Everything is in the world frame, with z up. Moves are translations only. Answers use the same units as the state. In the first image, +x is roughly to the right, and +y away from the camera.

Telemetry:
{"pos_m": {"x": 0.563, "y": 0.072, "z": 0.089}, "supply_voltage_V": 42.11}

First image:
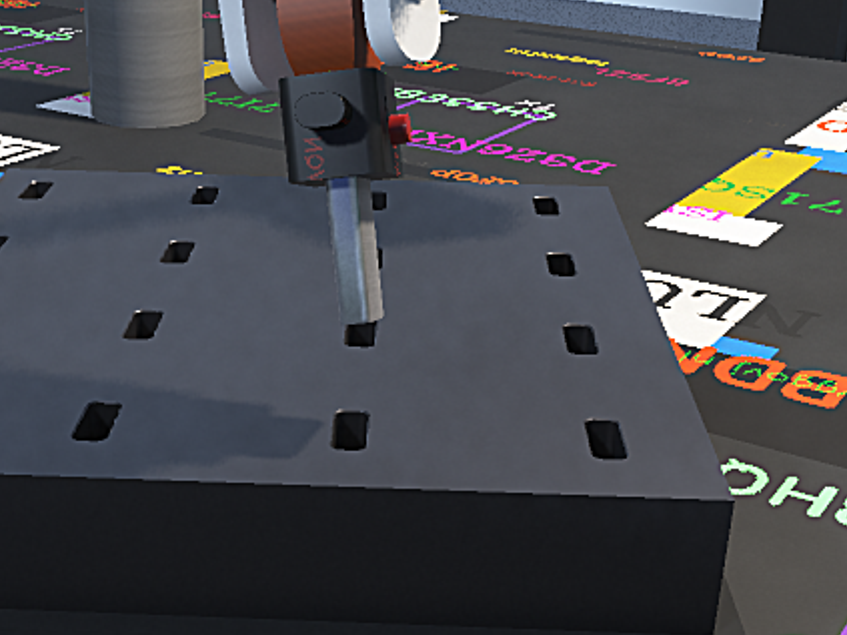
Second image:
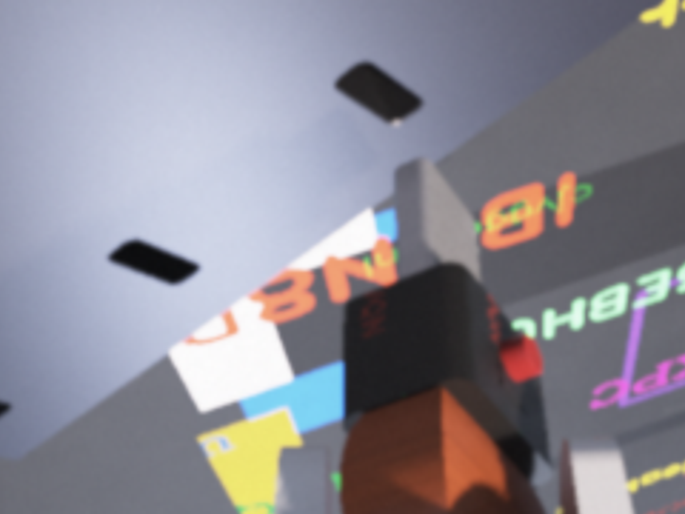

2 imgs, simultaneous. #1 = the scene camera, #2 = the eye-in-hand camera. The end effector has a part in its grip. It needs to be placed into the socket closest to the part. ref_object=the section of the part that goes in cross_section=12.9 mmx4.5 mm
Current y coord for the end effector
0.072

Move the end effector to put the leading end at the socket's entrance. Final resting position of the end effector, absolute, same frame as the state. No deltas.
{"x": 0.562, "y": 0.071, "z": 0.072}

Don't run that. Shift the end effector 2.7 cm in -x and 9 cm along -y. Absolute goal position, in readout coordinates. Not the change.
{"x": 0.536, "y": -0.018, "z": 0.089}
